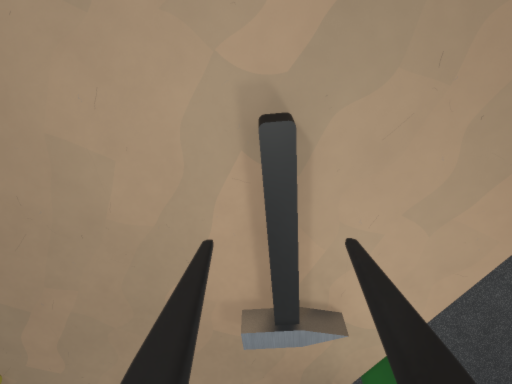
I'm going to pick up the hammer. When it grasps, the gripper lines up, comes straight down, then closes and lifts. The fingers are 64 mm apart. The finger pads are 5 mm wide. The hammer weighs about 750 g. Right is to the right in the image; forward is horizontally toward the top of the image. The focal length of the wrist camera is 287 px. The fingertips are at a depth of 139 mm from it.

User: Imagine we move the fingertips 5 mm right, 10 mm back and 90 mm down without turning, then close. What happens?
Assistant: The fingers miss it, and close on air.

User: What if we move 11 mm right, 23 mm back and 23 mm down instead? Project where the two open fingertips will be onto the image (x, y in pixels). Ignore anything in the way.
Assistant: (239, 248) and (346, 247)

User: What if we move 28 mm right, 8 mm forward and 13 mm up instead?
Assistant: (272, 248) and (420, 247)

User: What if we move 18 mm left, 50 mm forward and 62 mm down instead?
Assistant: (190, 107) and (299, 106)
